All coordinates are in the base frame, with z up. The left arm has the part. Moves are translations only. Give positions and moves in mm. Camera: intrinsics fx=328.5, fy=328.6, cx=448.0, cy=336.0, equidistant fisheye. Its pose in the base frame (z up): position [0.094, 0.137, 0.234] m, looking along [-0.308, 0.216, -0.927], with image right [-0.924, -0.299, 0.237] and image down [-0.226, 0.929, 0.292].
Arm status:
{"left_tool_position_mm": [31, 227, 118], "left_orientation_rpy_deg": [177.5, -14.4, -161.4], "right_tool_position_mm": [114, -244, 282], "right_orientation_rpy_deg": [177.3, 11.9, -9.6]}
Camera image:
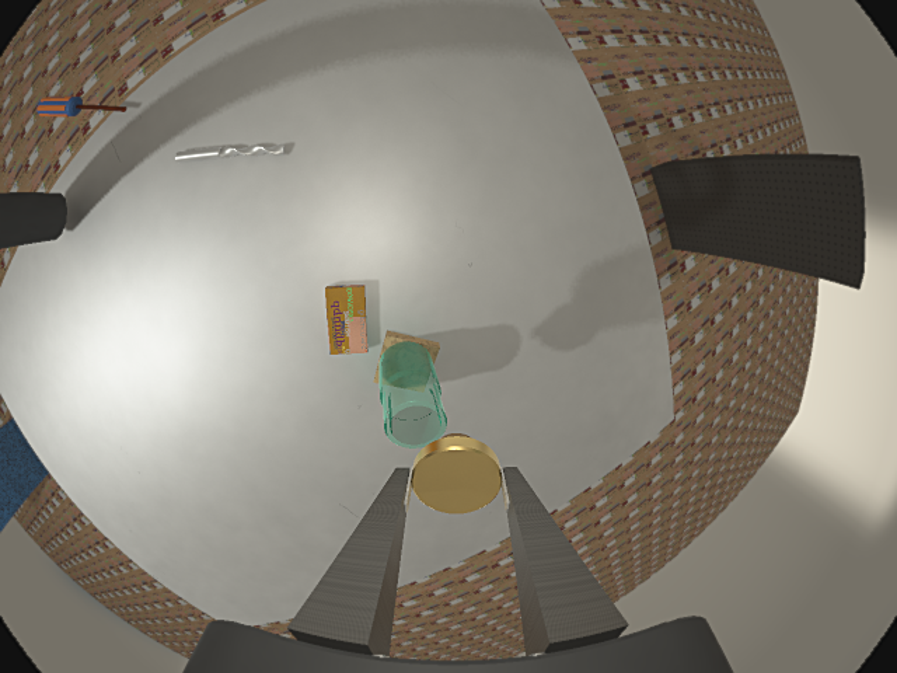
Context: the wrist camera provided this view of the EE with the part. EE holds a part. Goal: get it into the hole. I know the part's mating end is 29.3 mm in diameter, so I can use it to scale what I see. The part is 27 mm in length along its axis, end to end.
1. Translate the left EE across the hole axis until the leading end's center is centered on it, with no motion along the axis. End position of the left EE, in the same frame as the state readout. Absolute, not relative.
[46, 237, 117]
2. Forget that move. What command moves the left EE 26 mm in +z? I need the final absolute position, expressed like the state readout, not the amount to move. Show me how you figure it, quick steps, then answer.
Now at [31, 227, 118]
Move by [0, 0, 26]
x: 31 + 0 = 31
y: 227 + 0 = 227
z: 118 + 26 = 144
Answer: [31, 227, 144]
